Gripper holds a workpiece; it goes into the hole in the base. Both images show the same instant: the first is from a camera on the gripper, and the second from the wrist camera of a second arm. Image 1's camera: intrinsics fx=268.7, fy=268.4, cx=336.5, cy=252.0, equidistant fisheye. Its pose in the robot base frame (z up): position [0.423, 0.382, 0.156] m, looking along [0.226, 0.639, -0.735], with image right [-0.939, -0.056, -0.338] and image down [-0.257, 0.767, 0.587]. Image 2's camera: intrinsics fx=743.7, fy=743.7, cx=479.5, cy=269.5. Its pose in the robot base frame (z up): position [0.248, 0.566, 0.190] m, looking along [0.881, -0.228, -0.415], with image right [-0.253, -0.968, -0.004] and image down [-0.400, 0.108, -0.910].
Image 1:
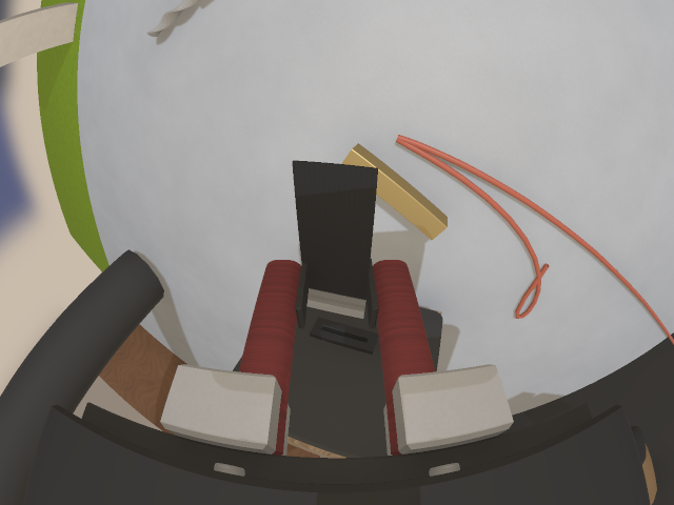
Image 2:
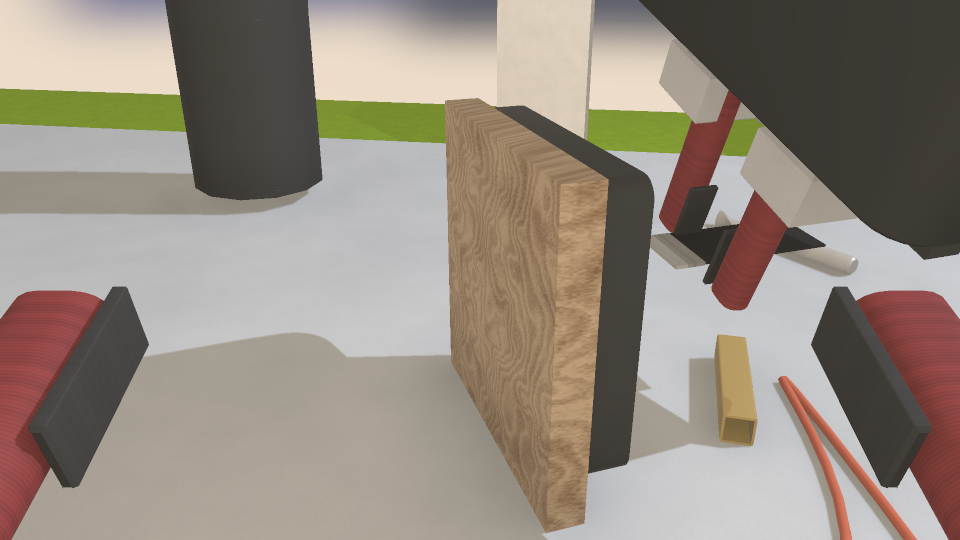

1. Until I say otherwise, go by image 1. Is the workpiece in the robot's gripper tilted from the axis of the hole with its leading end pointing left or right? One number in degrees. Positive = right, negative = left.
0.0
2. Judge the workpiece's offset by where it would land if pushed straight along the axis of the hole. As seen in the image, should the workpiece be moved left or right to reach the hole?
Right
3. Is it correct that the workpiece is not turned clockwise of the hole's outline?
Yes
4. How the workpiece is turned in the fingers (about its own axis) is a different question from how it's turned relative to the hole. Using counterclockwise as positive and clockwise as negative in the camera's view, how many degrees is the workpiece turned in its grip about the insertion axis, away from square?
-15.8°
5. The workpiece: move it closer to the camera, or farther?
Farther
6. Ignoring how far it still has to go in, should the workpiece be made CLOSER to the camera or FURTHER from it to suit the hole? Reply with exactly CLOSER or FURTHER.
FURTHER
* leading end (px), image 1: (334, 311)
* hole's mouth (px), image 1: (344, 333)
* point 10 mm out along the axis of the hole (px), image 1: (344, 321)
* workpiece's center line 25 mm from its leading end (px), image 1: (334, 258)
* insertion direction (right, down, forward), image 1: [0.00, 0.78, 0.62]
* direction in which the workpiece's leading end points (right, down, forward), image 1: [0.00, 0.78, 0.62]
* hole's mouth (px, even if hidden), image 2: (569, 298)
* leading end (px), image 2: (658, 252)
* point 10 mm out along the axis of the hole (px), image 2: (599, 293)
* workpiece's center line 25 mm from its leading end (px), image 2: (727, 242)
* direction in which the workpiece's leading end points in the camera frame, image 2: [-0.95, 0.13, -0.28]
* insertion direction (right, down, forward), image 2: [-0.95, 0.13, -0.28]
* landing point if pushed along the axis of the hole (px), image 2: (570, 264)
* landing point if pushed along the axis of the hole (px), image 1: (335, 352)
